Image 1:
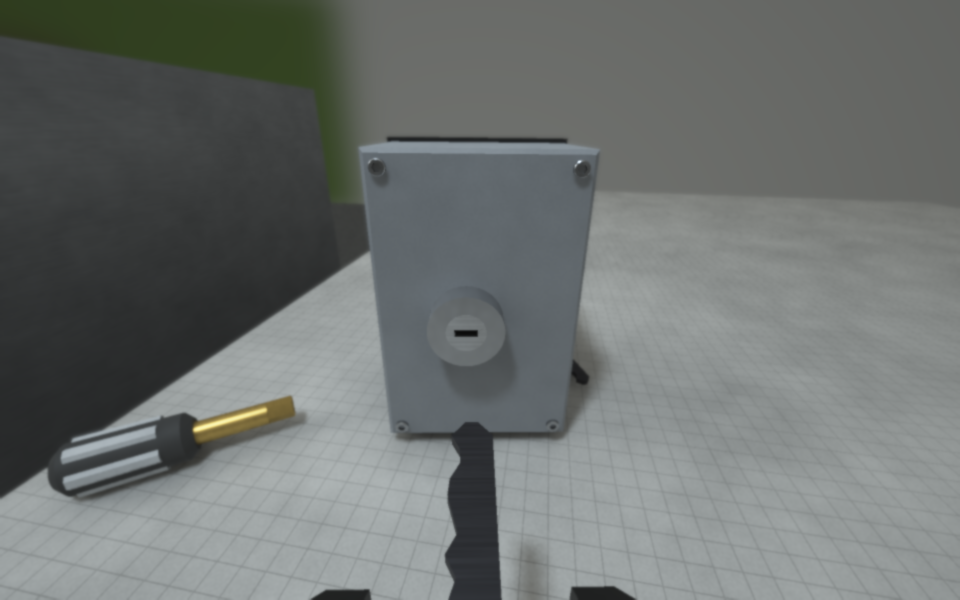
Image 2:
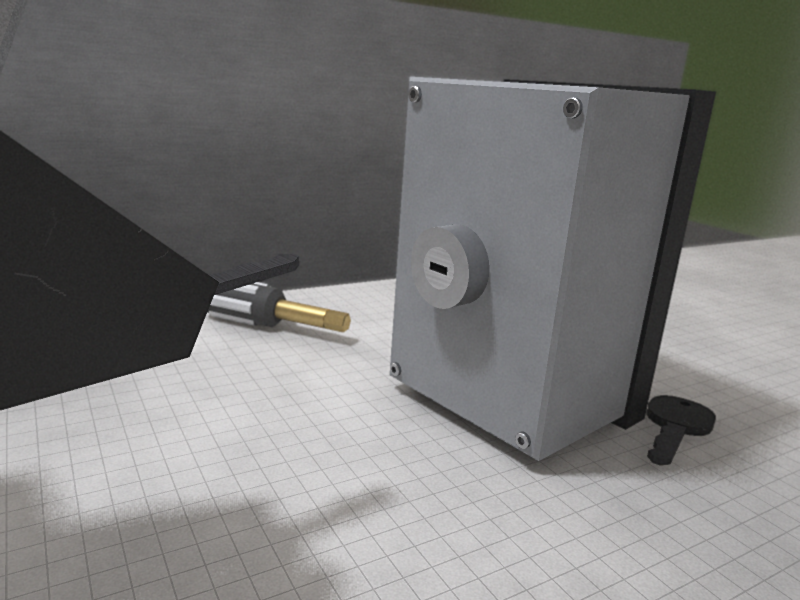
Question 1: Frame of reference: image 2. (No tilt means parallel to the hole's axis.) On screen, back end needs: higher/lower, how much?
Higher, 7°
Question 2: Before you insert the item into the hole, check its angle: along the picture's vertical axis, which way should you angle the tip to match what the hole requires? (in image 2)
Down
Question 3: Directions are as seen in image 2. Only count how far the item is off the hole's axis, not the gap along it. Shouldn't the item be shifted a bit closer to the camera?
No
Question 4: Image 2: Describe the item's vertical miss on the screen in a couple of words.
Too far up
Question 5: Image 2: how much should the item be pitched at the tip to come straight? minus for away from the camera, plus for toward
-3°
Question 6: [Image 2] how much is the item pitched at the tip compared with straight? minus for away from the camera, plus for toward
+3°
